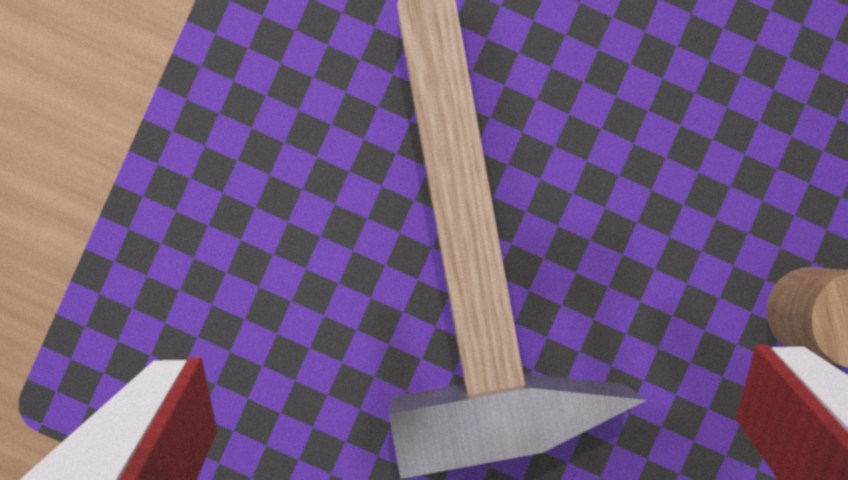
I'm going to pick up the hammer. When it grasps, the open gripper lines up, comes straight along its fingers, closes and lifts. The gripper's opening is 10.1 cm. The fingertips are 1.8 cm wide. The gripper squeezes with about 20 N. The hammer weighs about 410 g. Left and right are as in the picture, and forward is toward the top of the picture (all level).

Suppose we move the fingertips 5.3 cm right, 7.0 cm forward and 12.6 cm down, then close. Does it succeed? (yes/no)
no

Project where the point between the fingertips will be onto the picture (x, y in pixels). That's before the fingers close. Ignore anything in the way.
(578, 135)

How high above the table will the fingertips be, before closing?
1.1 cm

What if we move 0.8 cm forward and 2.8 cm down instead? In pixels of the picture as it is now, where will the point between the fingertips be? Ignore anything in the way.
(466, 323)

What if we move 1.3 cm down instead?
(472, 372)

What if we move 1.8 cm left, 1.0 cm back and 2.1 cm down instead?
(389, 408)
